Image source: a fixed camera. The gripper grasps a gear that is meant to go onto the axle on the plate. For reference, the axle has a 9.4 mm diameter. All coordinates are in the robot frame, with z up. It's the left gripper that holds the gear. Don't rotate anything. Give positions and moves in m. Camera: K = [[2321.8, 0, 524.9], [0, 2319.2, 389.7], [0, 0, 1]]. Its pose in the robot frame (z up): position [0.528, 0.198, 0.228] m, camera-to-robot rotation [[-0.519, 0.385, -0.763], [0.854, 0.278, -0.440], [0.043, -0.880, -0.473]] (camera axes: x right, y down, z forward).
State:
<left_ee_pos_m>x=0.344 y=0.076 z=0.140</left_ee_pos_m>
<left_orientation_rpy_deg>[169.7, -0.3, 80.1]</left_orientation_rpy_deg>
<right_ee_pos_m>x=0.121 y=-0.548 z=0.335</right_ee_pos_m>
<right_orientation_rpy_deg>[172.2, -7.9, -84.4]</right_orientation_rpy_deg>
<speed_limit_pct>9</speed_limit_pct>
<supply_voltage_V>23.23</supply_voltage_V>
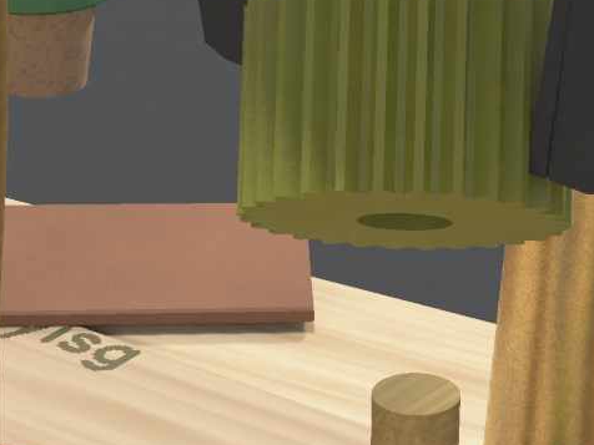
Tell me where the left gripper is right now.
x=0.344 y=0.076 z=0.140
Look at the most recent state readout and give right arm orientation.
[172.2, -7.9, -84.4]
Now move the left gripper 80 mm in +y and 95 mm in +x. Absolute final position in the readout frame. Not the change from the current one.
x=0.439 y=0.156 z=0.140
